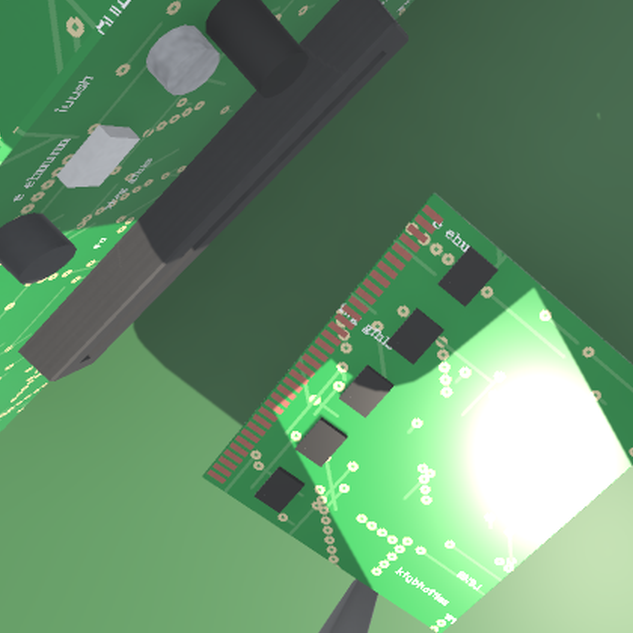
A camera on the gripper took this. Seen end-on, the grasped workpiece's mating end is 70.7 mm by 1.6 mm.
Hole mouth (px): (219, 222)
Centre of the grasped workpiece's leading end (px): (307, 347)
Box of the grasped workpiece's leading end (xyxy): [205, 198, 428, 472]
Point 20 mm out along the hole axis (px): (309, 318)
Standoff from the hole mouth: 23.1 mm
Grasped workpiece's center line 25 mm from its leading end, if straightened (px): (402, 446)
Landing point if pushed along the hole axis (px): (212, 247)
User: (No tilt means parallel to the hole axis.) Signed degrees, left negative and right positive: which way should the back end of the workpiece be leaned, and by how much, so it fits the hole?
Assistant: -10°
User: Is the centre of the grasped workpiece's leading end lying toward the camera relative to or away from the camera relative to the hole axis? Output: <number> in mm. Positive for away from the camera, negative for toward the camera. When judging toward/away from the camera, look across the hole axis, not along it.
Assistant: 10.0
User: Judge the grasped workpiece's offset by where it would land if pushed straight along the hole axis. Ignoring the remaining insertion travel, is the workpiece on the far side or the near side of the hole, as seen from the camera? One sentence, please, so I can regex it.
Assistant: It is on the far side.
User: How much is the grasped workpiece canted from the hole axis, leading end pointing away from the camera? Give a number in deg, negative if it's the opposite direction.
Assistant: -1
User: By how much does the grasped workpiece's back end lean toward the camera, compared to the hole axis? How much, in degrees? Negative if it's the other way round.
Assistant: -1
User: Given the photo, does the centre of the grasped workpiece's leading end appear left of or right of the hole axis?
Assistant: Left
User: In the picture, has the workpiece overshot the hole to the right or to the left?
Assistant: It has overshot to the left.
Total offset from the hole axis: 10.6 mm
